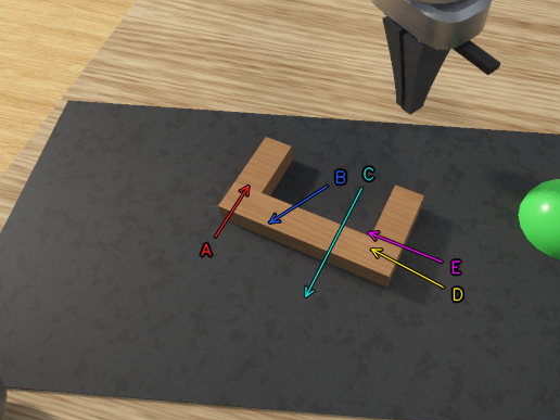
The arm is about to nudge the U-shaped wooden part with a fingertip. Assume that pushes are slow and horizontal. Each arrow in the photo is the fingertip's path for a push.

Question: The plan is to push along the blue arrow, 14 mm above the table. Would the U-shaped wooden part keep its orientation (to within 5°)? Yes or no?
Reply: No
